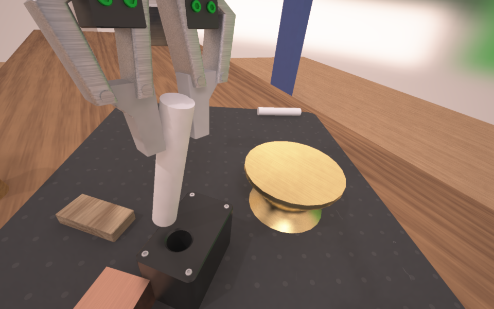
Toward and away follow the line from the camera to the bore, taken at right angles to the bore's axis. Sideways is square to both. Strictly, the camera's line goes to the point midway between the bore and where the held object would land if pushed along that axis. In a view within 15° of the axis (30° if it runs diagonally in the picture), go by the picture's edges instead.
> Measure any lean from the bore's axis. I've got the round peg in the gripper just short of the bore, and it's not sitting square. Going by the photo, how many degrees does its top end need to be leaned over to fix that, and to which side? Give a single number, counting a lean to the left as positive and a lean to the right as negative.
9°
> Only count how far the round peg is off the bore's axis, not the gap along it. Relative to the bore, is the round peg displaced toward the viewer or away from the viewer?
Away from the viewer
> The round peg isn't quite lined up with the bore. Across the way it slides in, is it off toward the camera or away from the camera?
away
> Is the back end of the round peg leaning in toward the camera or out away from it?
toward
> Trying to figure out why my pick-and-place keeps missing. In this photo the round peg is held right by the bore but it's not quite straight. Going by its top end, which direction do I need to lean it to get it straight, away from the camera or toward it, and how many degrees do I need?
Away from the camera, 6°
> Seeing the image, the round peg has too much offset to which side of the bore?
The left
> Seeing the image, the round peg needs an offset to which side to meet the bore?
The right
